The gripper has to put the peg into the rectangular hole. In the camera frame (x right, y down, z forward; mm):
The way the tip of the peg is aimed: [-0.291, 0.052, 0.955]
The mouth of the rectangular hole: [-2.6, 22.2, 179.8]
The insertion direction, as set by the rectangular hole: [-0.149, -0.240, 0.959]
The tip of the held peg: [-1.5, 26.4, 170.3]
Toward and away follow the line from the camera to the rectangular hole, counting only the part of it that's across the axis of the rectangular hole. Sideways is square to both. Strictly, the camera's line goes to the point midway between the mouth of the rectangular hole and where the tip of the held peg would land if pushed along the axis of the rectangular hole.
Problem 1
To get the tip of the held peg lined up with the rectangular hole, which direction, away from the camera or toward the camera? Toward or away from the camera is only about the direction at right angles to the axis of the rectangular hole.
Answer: Toward

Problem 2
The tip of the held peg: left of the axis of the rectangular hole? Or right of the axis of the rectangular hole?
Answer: Left

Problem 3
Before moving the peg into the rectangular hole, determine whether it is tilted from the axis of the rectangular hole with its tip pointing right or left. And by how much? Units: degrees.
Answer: 13.5° left

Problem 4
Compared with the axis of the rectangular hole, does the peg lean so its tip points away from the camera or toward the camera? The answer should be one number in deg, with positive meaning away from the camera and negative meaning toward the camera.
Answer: 12.9
